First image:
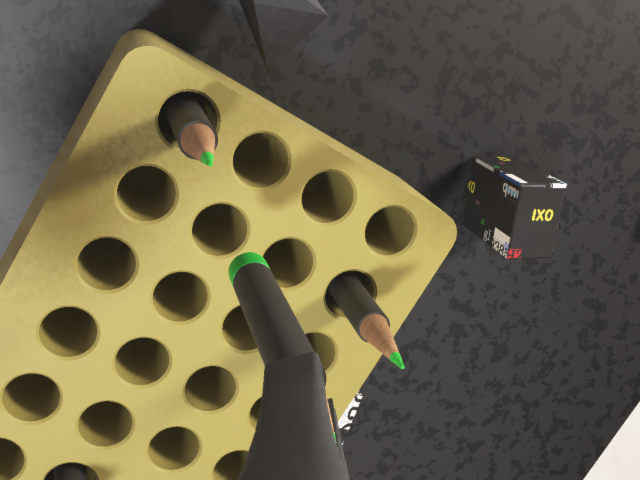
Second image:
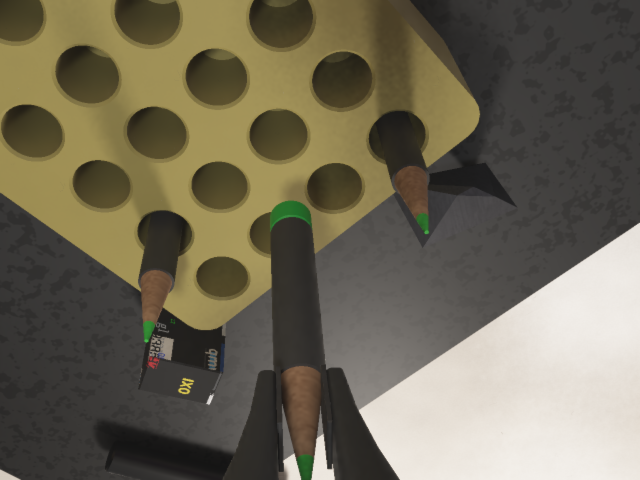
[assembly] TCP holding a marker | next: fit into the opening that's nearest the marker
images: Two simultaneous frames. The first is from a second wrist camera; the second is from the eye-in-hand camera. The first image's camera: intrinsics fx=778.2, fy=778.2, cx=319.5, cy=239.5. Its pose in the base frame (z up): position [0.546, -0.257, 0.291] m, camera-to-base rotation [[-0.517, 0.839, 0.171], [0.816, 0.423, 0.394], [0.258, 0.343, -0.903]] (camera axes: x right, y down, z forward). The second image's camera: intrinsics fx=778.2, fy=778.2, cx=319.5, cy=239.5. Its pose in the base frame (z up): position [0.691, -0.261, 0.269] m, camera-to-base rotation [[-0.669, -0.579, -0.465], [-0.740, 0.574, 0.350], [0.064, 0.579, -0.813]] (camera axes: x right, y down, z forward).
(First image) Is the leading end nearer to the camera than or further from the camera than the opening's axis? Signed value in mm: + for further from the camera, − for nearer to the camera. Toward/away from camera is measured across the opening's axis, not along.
-2.1
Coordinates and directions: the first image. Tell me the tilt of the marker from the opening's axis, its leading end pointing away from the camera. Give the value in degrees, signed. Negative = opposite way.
0
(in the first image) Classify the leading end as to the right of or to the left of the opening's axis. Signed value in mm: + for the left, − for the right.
-2.8
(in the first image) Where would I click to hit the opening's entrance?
[220, 230]
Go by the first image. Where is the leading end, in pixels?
[247, 269]
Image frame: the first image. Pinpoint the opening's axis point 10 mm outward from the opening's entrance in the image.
[224, 241]
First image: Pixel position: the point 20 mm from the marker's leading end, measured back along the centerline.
[261, 298]
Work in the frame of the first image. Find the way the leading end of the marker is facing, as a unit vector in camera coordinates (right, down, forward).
[-0.26, -0.34, 0.90]
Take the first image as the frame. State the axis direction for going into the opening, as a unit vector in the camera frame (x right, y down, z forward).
[-0.26, -0.34, 0.90]
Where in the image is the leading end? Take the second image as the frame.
[290, 215]
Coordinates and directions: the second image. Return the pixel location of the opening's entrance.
[278, 136]
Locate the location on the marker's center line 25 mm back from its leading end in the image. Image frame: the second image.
[293, 271]
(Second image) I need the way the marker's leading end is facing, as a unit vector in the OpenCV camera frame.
[-0.06, -0.58, 0.81]
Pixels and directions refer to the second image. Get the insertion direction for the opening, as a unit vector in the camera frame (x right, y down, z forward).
[-0.06, -0.58, 0.81]
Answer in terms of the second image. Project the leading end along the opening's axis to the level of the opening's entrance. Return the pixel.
[286, 143]
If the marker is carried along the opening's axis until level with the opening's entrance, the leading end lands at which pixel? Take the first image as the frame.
[225, 222]
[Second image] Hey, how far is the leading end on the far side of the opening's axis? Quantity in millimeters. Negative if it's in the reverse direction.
2.7
